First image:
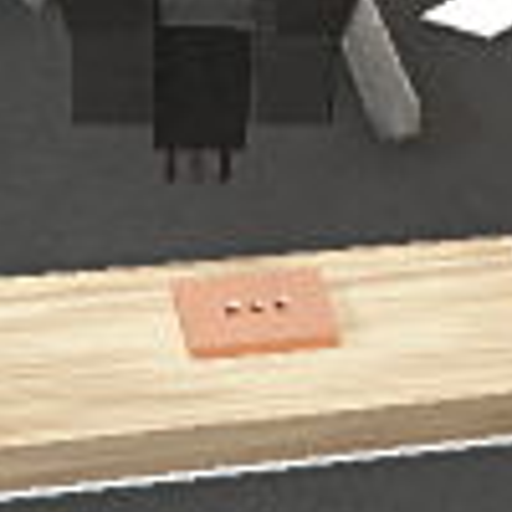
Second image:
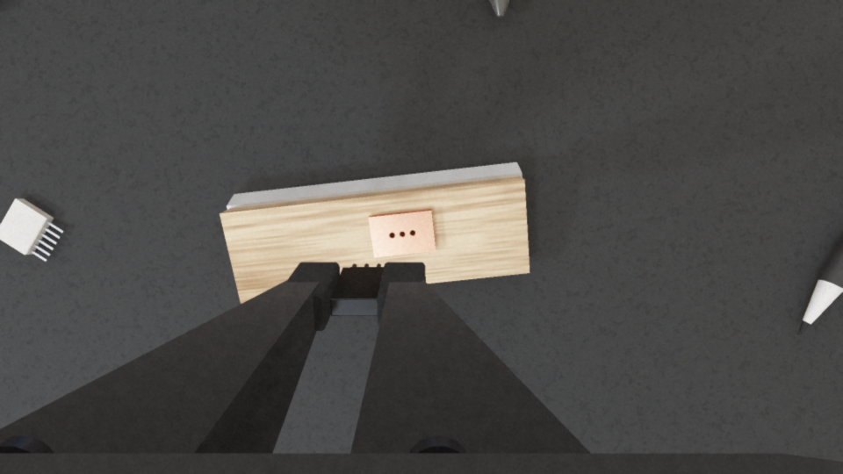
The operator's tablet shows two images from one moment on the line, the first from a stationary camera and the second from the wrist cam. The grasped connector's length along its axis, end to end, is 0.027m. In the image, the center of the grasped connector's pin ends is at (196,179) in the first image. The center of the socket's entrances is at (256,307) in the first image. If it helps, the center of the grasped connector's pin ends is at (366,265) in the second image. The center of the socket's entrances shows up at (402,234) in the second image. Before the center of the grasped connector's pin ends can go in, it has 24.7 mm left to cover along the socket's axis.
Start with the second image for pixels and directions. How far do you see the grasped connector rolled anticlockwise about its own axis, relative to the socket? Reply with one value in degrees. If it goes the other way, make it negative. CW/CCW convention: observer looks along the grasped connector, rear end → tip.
-6.5
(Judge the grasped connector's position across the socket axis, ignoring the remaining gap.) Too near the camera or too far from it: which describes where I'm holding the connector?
Too far from it.
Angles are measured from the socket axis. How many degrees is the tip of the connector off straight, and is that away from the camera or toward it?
2.1°, toward the camera
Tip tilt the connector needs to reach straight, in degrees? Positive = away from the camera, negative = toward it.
+2.1°
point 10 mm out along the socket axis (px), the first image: (260,252)
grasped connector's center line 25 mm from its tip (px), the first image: (205,25)
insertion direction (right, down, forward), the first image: [-0.14, 0.69, 0.71]
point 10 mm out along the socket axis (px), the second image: (401,242)
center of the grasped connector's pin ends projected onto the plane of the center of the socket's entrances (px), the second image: (375,241)
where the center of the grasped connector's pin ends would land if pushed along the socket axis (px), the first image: (191,320)
